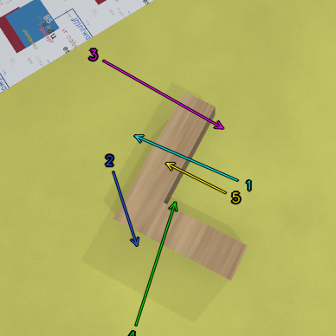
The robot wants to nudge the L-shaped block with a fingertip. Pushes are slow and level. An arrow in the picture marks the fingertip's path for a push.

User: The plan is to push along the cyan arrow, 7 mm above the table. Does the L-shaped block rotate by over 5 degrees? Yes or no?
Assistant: Yes

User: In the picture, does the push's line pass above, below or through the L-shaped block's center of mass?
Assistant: Above it

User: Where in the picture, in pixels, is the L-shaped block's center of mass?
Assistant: (178, 192)

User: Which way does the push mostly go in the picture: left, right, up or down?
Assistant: left

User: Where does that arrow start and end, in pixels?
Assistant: From (237, 180) to (135, 136)
